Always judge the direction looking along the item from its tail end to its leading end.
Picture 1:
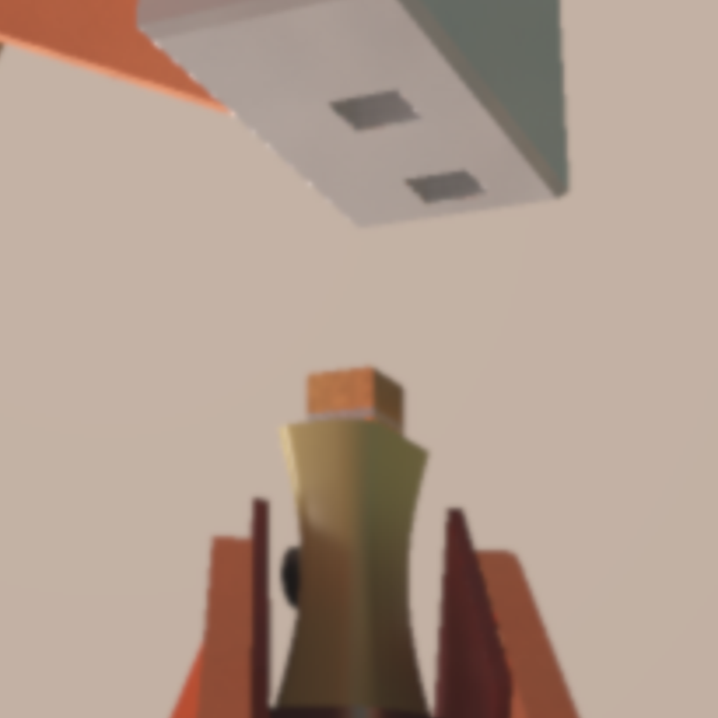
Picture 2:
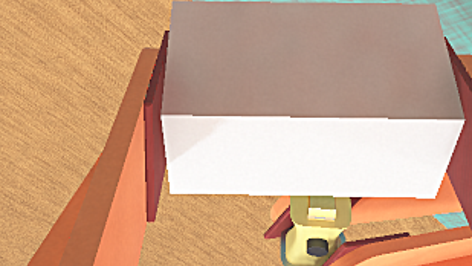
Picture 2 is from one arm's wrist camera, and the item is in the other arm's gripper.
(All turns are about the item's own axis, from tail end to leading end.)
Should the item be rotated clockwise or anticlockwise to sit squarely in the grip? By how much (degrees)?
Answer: clockwise, 31°
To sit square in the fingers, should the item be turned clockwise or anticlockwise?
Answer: clockwise
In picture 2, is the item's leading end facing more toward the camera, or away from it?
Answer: toward
